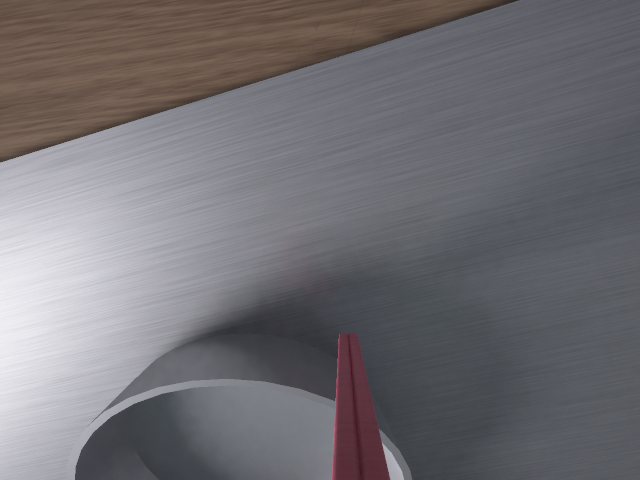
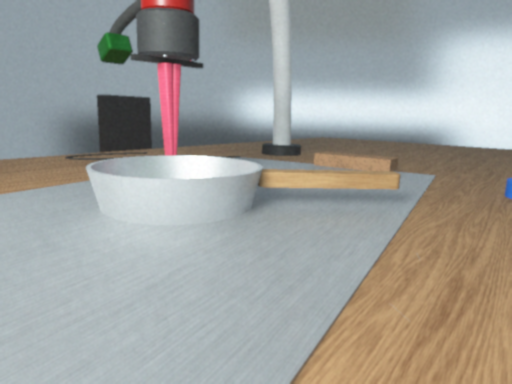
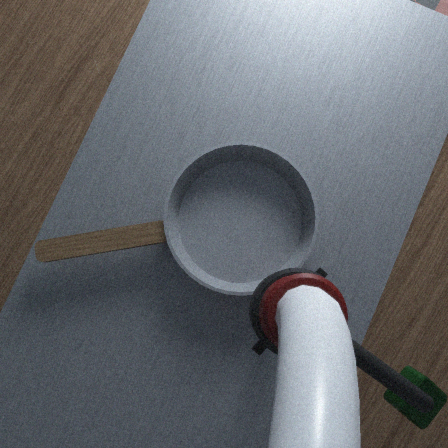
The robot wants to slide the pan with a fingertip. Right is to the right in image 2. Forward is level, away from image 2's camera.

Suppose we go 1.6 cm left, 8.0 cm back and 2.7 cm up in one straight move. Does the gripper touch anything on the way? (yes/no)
yes
